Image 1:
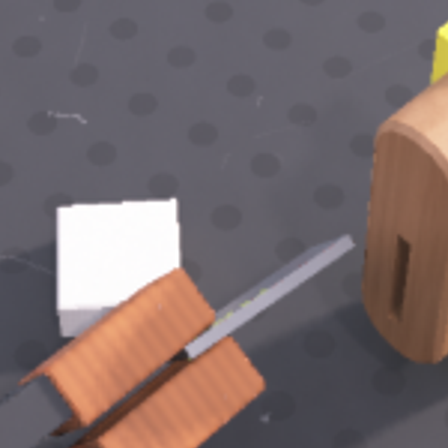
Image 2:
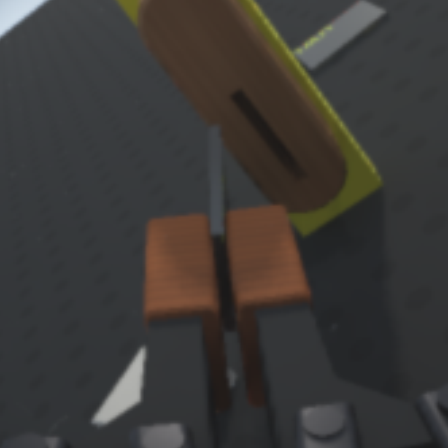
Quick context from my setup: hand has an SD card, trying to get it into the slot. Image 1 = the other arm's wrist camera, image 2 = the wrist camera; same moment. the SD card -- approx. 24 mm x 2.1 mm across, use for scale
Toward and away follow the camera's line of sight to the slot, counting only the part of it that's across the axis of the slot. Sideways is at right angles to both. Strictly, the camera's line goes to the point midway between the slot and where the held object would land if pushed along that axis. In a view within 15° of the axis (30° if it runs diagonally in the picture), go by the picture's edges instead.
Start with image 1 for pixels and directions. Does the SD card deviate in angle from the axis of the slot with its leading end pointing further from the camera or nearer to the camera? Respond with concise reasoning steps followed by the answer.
If it were straight, the SD card would be seen about 66° from end-on
It's seen about 75° from end-on
Its back end leans 75 - 66 = 9° further from the camera, so its leading end points nearer to the camera
Final answer: nearer
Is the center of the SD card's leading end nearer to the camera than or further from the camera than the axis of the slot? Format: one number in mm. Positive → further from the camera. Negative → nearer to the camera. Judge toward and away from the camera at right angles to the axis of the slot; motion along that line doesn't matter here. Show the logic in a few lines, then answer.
Image 1: leading end at (333, 246), slot at (399, 281)
Image 2: leading end at (220, 174), slot at (269, 137)
Let g be the gap along the axis, d the offset away from image 1's camera, and s the offset downward in image 1
s ≈ -11.4 mm
In image 1 it looks 4.6 mm out along the axis: 0.9 g + 0.43 d + 0.01 s = 4.6
In image 2 it looks 4.4 mm out along the axis: 0.43 g + 0.9 d + 0.06 s = 4.4
Solving: g = 3.3 mm, d = 4.1 mm
Final answer: 4.1
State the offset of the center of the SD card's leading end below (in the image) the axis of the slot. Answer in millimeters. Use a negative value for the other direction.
-11.4
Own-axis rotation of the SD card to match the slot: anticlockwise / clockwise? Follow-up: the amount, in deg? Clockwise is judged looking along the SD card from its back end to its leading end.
anticlockwise, 30 degrees
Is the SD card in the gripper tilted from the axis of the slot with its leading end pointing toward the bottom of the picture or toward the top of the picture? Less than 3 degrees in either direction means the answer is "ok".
down
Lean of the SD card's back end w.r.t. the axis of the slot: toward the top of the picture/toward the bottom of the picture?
up
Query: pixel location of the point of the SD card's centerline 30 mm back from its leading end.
(184, 348)
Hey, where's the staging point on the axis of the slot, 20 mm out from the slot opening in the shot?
(312, 356)
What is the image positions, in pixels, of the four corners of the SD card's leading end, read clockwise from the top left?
(312, 246), (348, 233), (356, 245), (318, 257)
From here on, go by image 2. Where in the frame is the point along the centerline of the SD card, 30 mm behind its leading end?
(223, 278)
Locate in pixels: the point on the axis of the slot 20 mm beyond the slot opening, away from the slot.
(283, 182)
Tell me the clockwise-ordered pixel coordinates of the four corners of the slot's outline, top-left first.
(229, 96), (240, 88), (308, 176), (297, 183)
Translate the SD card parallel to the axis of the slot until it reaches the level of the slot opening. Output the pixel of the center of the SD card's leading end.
(219, 167)
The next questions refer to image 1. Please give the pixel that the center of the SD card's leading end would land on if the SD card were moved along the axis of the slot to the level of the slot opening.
(347, 234)
